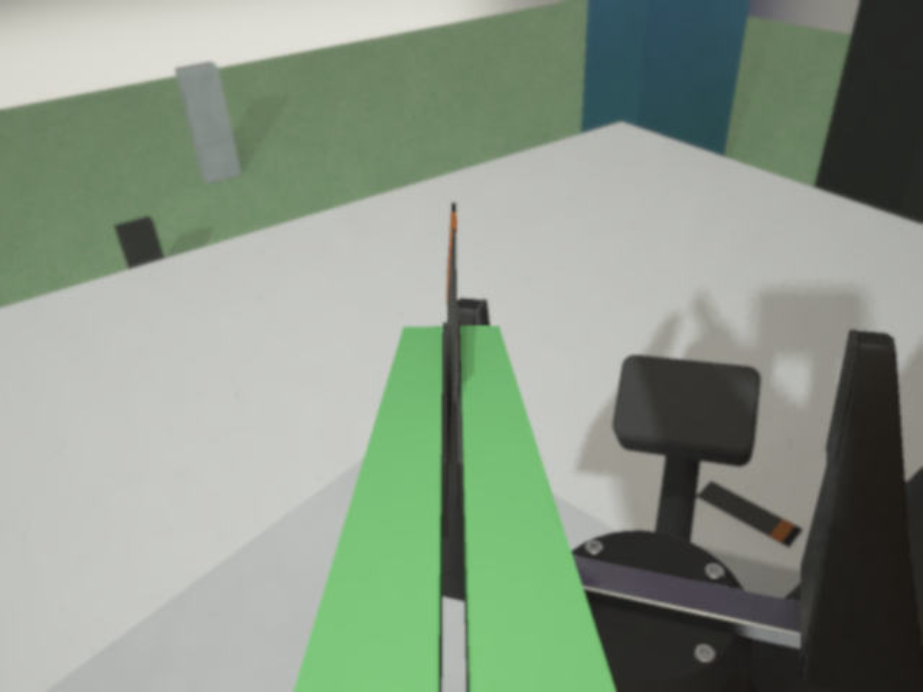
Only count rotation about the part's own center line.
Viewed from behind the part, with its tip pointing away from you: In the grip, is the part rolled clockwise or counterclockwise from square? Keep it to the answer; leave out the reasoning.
clockwise
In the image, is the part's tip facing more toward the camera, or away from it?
away
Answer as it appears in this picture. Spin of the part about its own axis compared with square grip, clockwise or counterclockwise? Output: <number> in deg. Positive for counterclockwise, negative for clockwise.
-3.9
